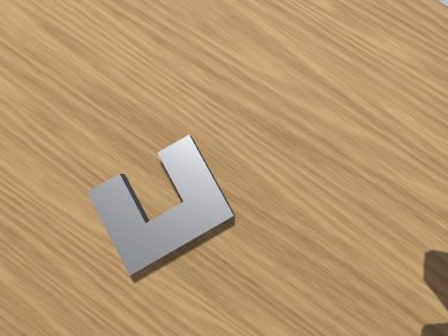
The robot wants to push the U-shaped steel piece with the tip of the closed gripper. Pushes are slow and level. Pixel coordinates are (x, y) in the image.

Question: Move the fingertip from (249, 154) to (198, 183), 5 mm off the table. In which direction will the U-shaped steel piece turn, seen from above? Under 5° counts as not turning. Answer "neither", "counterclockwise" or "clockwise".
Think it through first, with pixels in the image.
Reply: In the image, it goes mostly left.
The center of mass is at (164, 208).
The push's line passes through the center of mass.
Pushing left, through the center of mass, slides it with almost no turn.
Answer: neither
